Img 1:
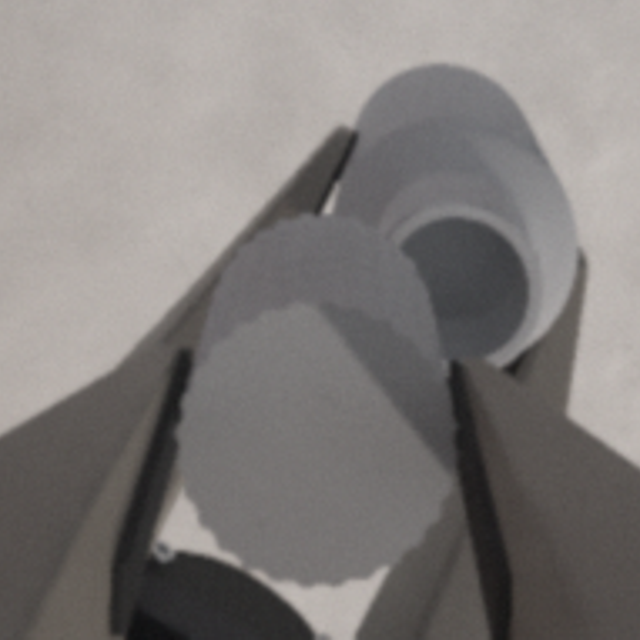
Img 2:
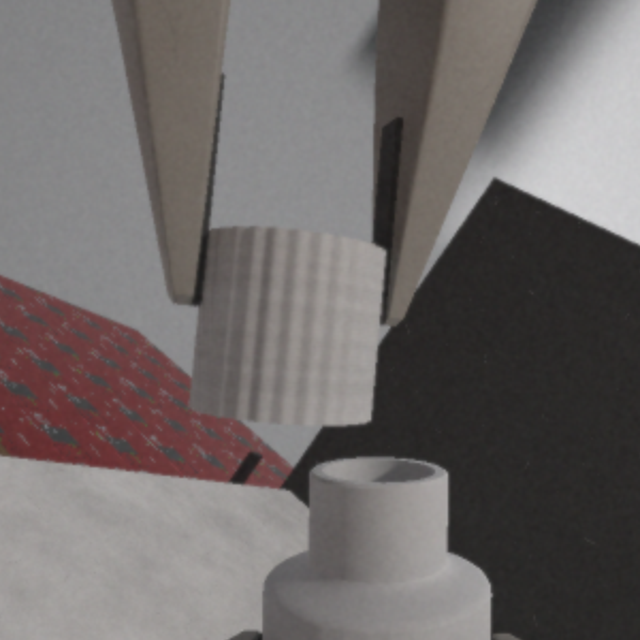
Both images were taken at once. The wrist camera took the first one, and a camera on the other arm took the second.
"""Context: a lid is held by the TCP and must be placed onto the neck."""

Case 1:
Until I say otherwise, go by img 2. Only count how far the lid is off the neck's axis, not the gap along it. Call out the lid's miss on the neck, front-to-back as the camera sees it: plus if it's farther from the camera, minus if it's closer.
-7 mm
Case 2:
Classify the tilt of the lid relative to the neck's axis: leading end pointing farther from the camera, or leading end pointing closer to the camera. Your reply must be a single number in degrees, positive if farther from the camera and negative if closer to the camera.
0
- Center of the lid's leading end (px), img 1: (321,324)
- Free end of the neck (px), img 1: (458,288)
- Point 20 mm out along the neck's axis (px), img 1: (466,356)
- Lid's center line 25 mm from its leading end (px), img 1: (317,436)
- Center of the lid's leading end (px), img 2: (281,411)
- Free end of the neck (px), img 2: (378,469)
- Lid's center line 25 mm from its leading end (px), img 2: (296,253)
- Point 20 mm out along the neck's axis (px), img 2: (380,351)
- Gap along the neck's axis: 11 mm
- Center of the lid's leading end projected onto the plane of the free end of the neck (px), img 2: (280,480)
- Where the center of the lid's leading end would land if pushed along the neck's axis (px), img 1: (328,292)
